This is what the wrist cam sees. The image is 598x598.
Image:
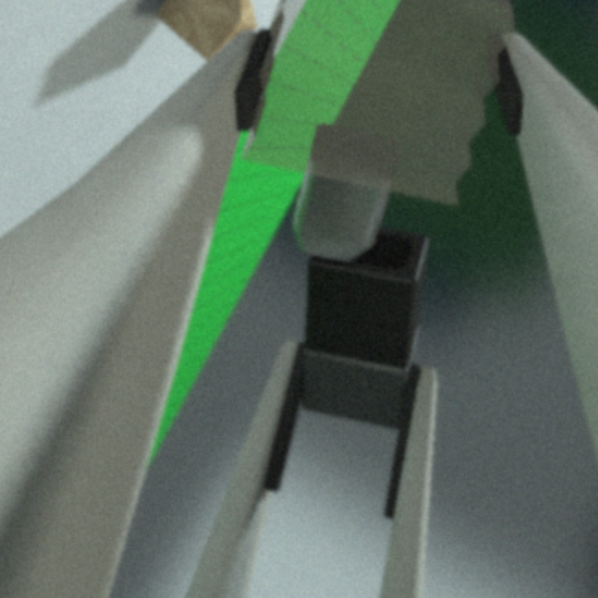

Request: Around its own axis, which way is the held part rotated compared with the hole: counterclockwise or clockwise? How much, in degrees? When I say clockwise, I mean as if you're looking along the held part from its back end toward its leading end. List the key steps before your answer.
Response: Across its leading end, its midline runs from (301, 241) to (355, 252)
Matched to the hole, that would run from (302, 238) to (354, 256)
So it's rolled about 12° counterclockwise
Final answer: 12 degrees counterclockwise

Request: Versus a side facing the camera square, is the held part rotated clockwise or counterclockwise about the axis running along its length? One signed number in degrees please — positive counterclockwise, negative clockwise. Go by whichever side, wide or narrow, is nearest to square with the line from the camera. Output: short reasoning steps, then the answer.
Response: Across its leading end, its midline runs from (301, 241) to (355, 252)
Square to the camera, that would run from (301, 240) to (355, 254)
So it's rolled about 6° counterclockwise
Final answer: 6

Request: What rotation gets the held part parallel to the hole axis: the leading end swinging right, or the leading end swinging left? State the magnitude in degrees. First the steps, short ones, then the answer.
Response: Leading end at (328, 247)
30 mm back along its center line: (372, 87)
If it were straight, that would be at (337, 83)
The difference has a component of 34.7 px right
At about 6.6 px/mm, that's 34.7 / 6.6 = 5.3 mm
Its back end leans asin(5.3 / 30) = 10° that way, so its leading end points left
Final answer: 10 degrees right

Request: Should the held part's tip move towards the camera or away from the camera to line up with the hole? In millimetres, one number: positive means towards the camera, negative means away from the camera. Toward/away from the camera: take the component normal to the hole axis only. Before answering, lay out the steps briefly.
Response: Leading end at (328, 247), hole at (370, 247)
Gap along the axis ≈ 1.0 mm
Pushed straight in, it lands at (328, 252)
Its miss has a component of 6.6 px towards the camera
Scale that way ≈ 3.74 px/mm
Offset = 6.6 / 3.74 = 1.8 mm
Final answer: -1.8

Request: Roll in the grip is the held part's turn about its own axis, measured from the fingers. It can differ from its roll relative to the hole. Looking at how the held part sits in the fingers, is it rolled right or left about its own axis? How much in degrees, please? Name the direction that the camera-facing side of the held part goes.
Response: 0 degrees
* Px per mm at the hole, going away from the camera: 3.7
